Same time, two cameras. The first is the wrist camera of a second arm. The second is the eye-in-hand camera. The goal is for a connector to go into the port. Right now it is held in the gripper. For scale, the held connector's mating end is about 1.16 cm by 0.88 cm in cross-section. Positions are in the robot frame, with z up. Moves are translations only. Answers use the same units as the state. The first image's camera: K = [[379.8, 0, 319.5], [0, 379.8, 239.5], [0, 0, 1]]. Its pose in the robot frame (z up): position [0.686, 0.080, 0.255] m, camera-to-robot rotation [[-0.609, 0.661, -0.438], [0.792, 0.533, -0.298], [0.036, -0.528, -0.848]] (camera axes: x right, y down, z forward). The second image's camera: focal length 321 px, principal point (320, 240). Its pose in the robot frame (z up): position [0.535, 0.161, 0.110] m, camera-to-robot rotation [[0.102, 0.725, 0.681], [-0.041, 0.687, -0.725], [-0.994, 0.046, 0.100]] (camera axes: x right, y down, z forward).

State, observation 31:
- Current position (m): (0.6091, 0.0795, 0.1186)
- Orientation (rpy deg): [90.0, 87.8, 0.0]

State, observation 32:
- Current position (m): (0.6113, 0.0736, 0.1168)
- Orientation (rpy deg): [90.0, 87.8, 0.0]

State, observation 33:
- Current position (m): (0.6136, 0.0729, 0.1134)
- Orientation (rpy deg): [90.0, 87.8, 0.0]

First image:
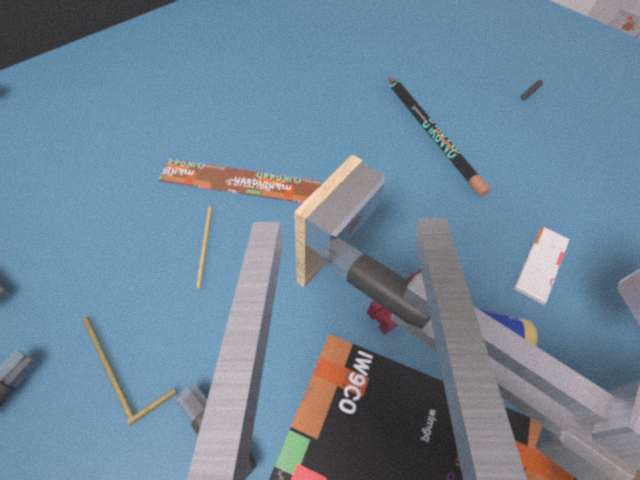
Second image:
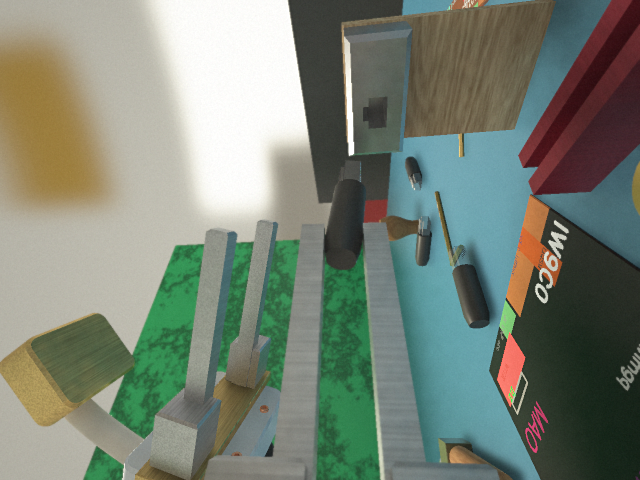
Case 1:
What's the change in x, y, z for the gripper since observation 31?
(0.0045, -0.0066, -0.0052)
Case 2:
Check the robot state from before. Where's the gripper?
(0.6136, 0.0729, 0.1134)
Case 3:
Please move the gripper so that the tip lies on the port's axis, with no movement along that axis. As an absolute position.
(0.5891, 0.0729, 0.1029)
